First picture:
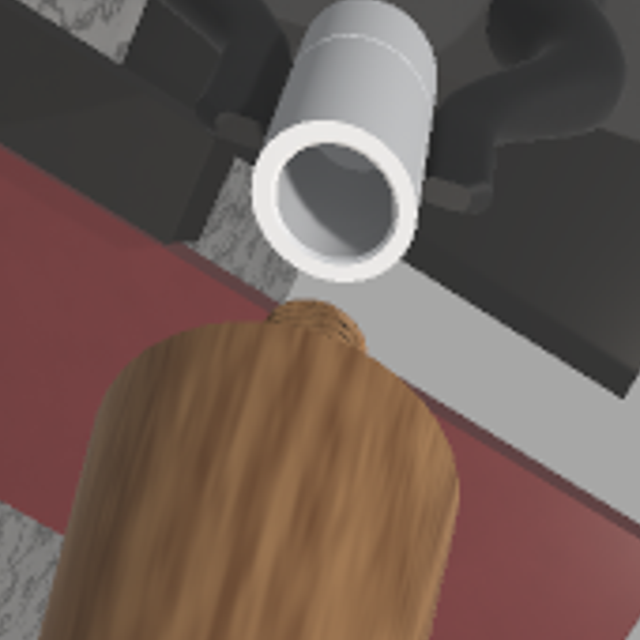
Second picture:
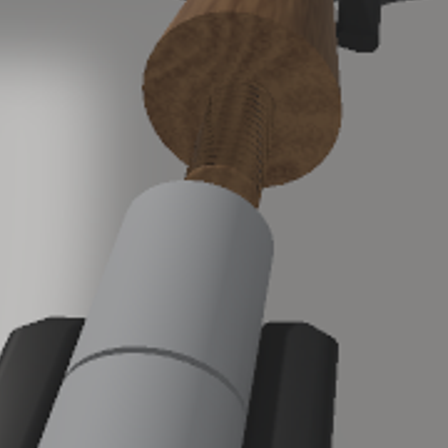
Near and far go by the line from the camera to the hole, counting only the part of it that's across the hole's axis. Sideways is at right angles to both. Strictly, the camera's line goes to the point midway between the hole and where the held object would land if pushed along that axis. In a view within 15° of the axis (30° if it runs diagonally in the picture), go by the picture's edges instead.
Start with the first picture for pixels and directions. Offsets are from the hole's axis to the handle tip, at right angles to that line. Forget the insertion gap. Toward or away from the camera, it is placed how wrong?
Too far away from the camera

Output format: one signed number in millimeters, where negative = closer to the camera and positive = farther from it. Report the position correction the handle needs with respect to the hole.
-6.2
